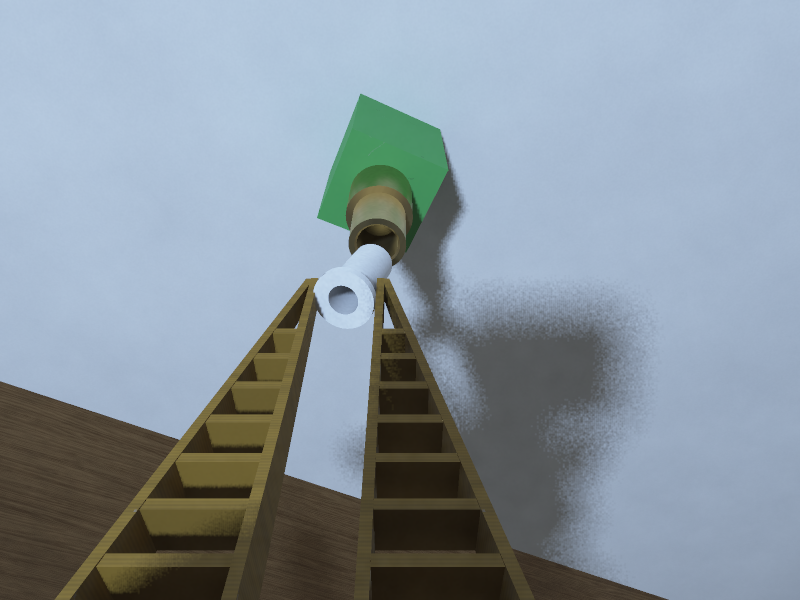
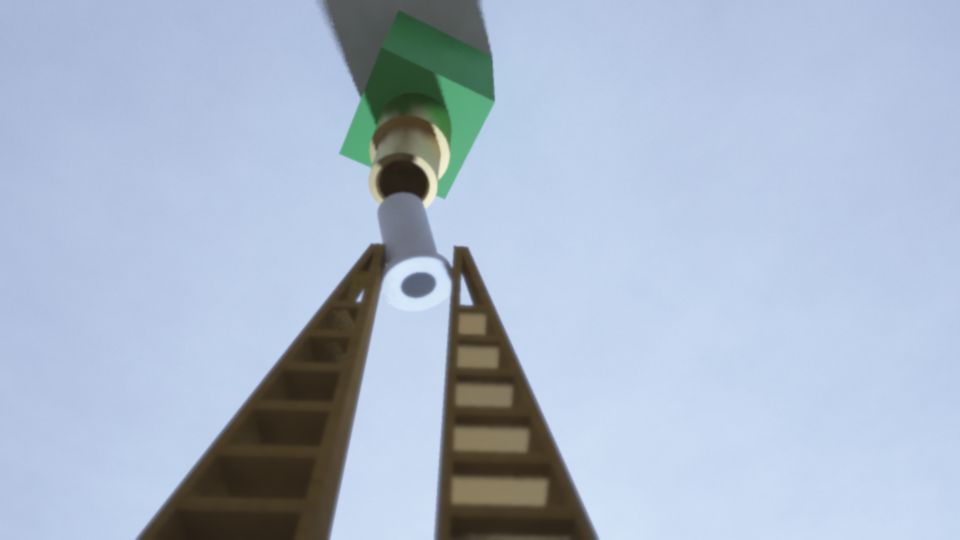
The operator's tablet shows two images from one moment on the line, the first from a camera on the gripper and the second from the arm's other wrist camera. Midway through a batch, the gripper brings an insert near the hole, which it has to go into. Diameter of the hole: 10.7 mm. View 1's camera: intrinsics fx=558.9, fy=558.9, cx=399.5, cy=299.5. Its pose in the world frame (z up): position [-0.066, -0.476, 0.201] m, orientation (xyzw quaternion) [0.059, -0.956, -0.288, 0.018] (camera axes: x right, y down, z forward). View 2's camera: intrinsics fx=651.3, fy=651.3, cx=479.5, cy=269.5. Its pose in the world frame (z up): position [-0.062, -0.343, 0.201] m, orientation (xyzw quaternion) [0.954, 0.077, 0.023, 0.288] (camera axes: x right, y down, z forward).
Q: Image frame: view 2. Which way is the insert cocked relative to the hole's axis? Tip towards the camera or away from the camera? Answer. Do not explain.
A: Towards
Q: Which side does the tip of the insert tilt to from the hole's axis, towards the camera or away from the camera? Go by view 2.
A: Towards
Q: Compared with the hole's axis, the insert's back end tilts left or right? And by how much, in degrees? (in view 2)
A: Right, 15°
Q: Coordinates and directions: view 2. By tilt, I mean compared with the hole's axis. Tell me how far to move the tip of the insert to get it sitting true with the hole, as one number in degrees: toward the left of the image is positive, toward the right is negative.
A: -15°
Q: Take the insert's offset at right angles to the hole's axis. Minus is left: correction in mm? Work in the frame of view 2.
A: -0.9 mm
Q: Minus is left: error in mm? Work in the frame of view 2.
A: 0.9 mm
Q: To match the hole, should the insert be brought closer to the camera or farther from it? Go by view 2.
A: Closer
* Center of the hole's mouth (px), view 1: (377, 244)
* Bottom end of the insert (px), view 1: (372, 263)
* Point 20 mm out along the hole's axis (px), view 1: (374, 286)
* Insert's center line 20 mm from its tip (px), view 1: (345, 296)
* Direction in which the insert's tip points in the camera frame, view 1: [0.23, -0.41, 0.88]
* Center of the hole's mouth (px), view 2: (402, 184)
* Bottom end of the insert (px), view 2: (401, 212)
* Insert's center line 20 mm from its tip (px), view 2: (416, 278)
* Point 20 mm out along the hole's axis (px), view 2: (392, 231)
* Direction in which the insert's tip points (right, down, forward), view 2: [-0.23, -0.66, 0.71]
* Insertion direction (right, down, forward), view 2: [0.00, -0.55, 0.83]
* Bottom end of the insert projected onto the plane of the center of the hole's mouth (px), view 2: (406, 188)
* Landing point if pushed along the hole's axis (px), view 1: (374, 241)
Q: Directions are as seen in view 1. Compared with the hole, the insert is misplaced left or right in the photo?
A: Left
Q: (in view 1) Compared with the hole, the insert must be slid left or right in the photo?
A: Right
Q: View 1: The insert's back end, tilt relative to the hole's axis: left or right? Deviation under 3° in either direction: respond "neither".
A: Left
